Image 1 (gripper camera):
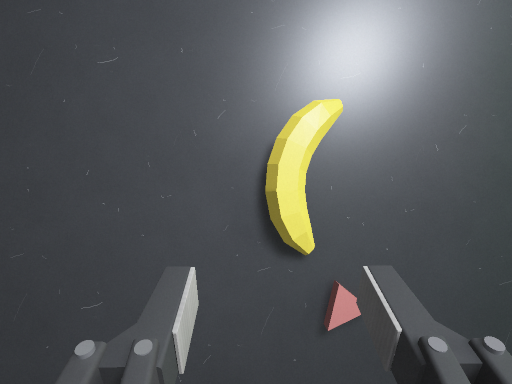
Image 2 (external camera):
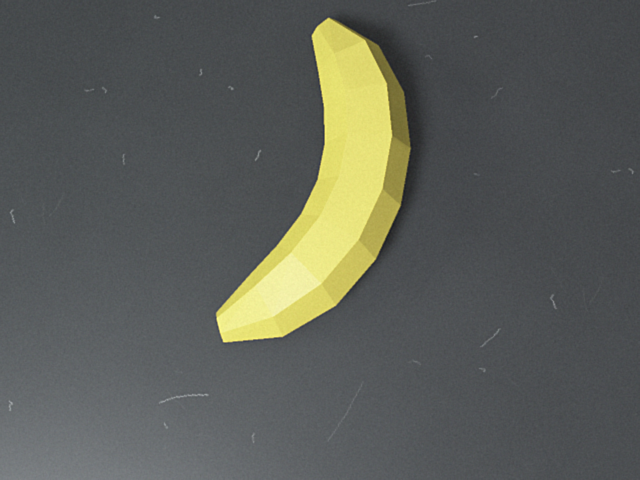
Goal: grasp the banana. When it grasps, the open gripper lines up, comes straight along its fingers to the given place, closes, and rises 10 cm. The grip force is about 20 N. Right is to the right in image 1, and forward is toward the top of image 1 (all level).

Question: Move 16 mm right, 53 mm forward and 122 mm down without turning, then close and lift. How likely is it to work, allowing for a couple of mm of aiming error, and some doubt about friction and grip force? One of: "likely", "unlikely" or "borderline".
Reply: borderline

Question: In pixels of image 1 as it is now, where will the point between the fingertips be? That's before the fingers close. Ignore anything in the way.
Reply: [284, 173]

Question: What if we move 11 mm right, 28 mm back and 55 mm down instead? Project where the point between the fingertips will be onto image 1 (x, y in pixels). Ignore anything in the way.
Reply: [289, 305]

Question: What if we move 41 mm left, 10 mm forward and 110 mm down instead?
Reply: [211, 228]

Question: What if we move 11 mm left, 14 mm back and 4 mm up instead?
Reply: [248, 326]

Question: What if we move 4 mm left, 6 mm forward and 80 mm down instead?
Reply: [261, 239]

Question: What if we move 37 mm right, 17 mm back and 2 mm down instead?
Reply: [370, 325]

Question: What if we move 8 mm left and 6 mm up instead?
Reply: [256, 291]
